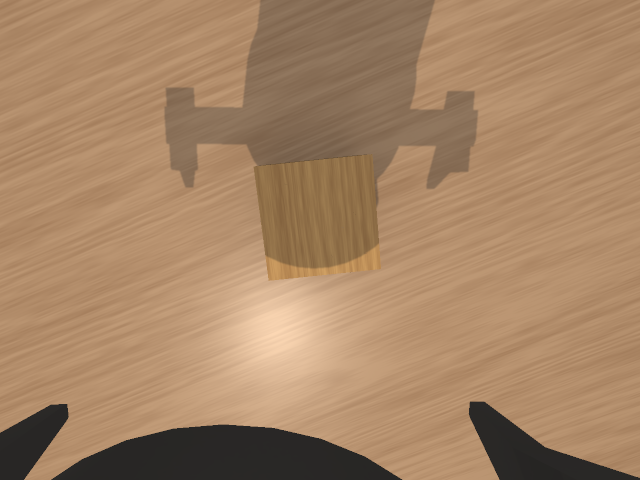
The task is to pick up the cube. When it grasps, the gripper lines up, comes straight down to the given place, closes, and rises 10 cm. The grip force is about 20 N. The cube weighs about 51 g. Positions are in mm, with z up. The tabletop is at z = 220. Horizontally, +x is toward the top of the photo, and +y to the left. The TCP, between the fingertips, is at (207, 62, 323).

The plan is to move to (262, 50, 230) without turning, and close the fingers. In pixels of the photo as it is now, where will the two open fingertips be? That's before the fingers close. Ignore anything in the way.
(201, 175) and (428, 177)

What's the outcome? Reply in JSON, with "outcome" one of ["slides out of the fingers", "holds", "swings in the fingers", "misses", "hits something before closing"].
{"outcome": "holds"}
